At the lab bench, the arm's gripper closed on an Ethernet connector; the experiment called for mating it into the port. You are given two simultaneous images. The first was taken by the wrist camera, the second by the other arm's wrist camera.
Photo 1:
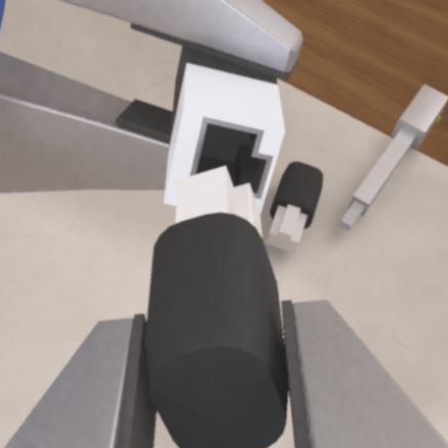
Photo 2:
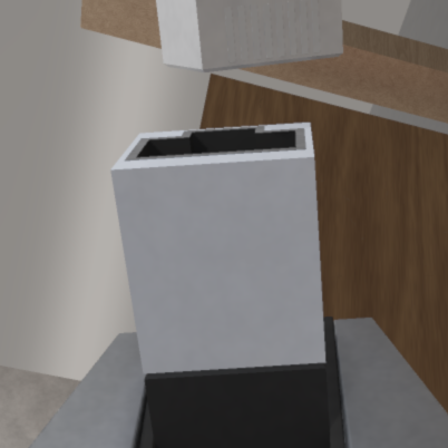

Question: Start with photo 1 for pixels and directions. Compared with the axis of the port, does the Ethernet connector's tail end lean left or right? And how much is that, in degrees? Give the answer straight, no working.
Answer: 0°

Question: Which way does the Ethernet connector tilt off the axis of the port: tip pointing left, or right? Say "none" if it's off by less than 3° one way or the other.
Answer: none

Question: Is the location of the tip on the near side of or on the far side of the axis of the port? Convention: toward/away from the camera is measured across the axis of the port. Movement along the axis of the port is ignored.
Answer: far side

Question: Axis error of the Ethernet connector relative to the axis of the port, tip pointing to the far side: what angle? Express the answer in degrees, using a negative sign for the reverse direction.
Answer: -1

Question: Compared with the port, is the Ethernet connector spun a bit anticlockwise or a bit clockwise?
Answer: anticlockwise

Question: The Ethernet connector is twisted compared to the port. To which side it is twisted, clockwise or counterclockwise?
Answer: Counterclockwise
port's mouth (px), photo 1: [222, 168]
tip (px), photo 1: [215, 209]
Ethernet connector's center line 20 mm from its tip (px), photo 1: [217, 297]
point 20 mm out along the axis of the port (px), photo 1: [224, 246]
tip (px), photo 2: [253, 61]
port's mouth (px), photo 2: [219, 144]
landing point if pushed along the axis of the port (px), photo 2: [260, 142]
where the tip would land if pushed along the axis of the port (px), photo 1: [215, 188]
